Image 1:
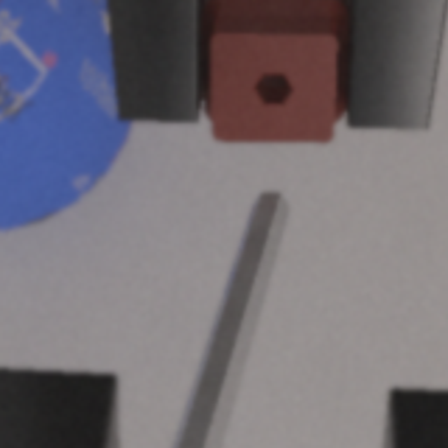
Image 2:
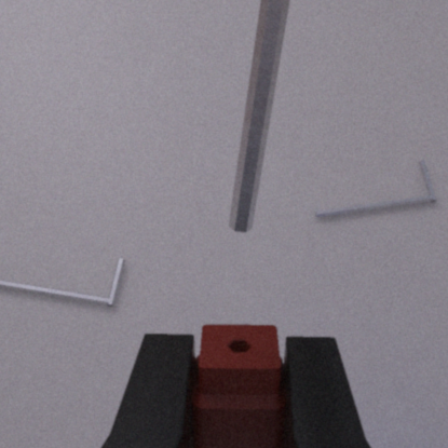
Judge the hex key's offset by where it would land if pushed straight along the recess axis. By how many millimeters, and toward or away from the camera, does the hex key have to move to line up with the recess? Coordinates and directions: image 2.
3.6 mm toward the camera.

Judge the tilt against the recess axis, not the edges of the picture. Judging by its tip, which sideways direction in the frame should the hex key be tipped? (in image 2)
Right

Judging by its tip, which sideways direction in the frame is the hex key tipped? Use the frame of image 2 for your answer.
Left

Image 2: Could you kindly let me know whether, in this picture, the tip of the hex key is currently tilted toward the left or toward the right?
The tip is tilted toward the left.
